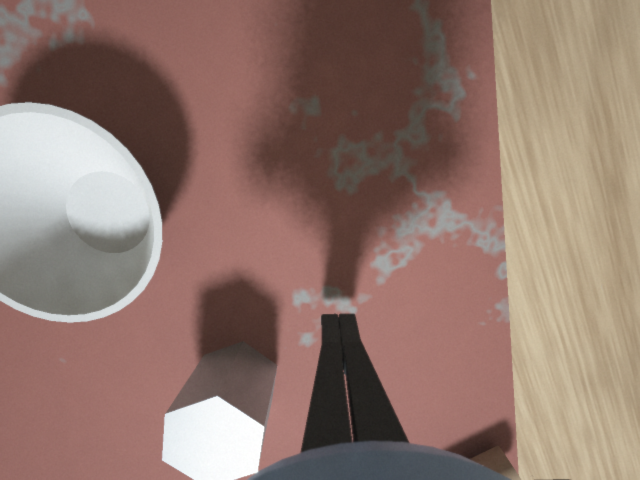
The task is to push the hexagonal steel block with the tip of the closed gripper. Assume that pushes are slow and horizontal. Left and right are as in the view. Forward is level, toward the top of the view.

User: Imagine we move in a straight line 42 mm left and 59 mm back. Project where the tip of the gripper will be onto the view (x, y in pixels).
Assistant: (266, 410)

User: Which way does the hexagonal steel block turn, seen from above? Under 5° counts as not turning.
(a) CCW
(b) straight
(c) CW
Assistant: c
